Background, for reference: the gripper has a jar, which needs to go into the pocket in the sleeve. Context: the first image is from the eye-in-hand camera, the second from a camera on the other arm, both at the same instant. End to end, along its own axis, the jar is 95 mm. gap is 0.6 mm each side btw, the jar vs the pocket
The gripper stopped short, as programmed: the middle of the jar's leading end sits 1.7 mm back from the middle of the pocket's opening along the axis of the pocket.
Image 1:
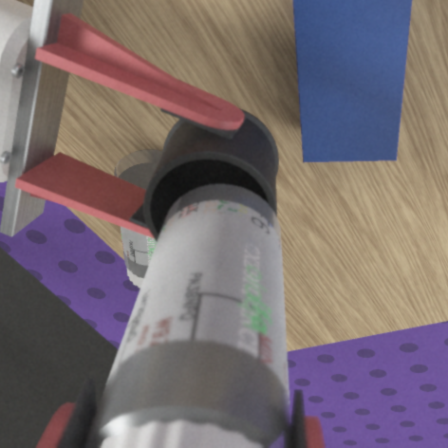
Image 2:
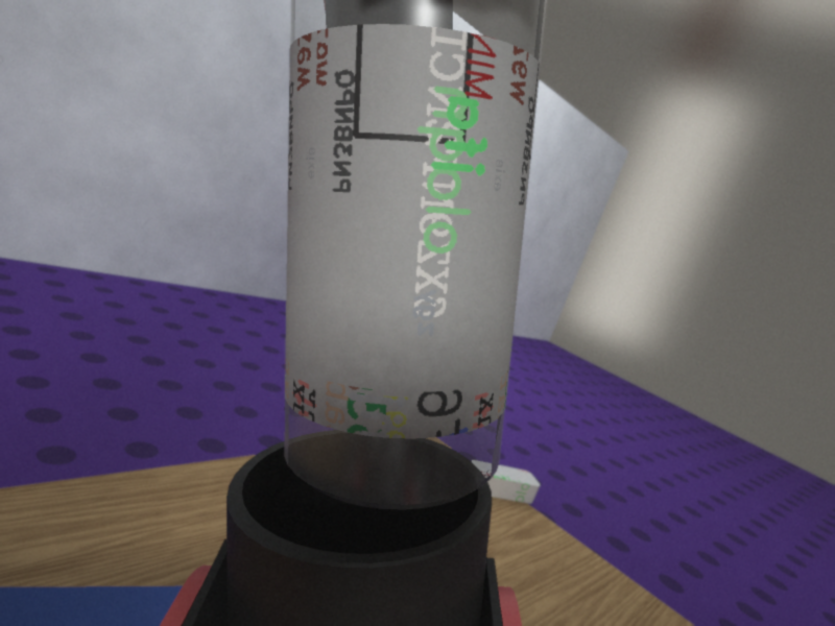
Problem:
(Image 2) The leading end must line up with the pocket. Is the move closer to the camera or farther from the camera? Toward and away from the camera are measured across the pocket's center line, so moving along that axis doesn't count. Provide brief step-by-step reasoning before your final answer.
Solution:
Image 2: leading end at (392, 457), pocket at (363, 480)
Image 1: leading end at (222, 232), pocket at (210, 213)
Let g be the gap along the axis, d the offset away from image 2's camera, and s the offset to the right in image 2
s ≈ 4.9 mm
In image 2 it looks 4.2 mm out along the axis: 0.88 g + 0.48 d - 0.01 s = 4.2
In image 1 it looks 5.4 mm across the axis (right is positive): 1.0 d - 0.06 s = 5.4
Solving: g = 1.7 mm, d = 5.7 mm
So: closer
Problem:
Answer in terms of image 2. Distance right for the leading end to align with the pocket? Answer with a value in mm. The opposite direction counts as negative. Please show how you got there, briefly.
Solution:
Leading end at (392, 457), pocket at (363, 480)
Gap along the axis ≈ 1.7 mm
Pushed straight in, it lands at (391, 465)
Its miss has a component of 27.9 px right
Scale that way ≈ 5.67 px/mm
Offset = 27.9 / 5.67 = 4.9 mm
So: -4.9
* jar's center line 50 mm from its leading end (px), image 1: (205, 348)
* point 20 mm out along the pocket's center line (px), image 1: (203, 248)
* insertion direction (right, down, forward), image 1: [0.01, -0.43, 0.90]
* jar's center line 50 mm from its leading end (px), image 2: (409, 173)
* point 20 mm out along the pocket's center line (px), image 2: (368, 368)
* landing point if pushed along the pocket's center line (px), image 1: (223, 229)
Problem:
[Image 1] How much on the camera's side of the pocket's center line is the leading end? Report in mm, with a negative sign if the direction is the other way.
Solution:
-5.4
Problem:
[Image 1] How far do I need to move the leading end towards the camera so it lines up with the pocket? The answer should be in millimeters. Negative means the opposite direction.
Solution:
+5.4
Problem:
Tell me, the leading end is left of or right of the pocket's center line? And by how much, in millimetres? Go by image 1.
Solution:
right, 5.2 mm
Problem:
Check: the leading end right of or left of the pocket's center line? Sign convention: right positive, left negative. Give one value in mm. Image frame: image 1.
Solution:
+5.2
